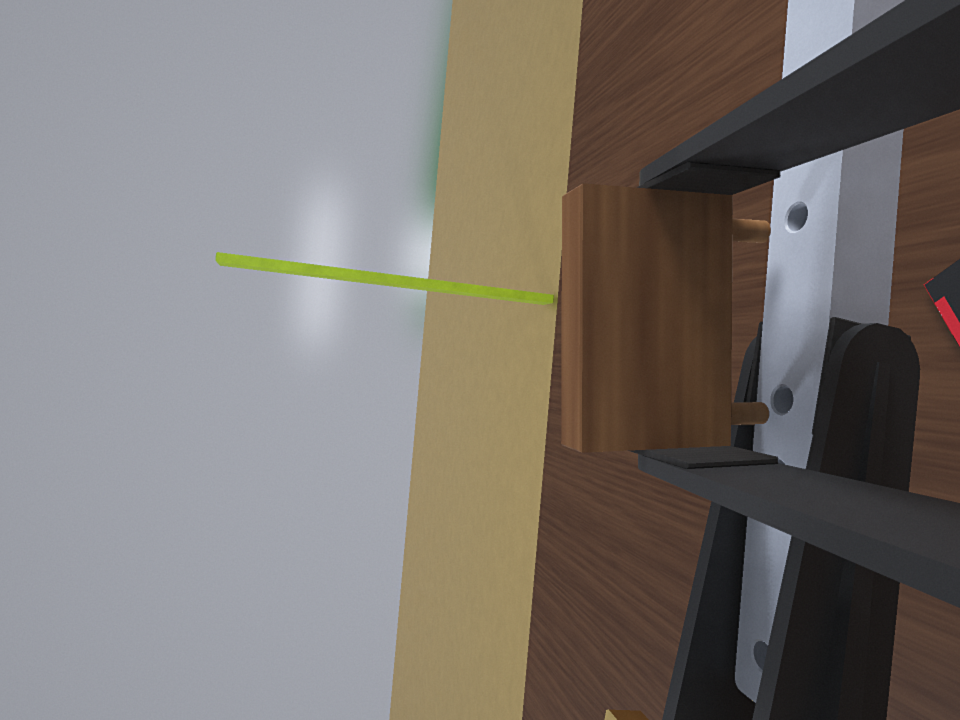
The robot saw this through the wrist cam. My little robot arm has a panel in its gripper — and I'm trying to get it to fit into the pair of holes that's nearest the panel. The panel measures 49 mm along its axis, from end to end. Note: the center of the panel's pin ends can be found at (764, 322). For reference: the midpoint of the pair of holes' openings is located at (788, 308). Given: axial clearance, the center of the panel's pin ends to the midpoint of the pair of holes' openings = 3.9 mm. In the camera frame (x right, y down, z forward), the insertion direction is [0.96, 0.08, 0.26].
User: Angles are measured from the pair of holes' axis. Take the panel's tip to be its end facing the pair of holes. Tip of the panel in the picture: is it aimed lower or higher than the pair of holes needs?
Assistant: higher

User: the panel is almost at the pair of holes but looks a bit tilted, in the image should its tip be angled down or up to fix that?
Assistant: its tip should be angled down.

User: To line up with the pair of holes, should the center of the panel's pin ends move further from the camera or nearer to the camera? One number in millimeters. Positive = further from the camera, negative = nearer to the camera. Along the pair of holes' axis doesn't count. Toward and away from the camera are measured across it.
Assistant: -2.5

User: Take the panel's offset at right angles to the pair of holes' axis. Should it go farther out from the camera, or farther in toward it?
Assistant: Farther in toward the camera, 2.5 mm.

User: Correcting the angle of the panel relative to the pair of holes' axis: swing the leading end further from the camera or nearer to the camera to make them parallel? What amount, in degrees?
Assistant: Nearer, 1 degree

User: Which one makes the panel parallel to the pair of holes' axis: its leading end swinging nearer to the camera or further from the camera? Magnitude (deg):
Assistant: Nearer, 1 degree

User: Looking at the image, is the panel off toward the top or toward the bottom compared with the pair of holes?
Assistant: It's off toward the bottom of the image.

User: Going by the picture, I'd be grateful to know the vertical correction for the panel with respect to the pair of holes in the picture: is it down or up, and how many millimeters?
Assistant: Up, 4.0 mm

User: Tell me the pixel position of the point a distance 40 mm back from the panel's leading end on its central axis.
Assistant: (609, 320)

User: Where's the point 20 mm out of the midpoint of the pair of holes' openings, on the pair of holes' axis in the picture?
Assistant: (714, 299)

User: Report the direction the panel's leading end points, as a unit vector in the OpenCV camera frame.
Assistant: [0.96, 0.00, 0.27]

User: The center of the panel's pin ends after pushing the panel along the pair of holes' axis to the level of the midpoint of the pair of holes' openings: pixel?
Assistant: (778, 324)

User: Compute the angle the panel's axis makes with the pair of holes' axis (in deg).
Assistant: 5 degrees
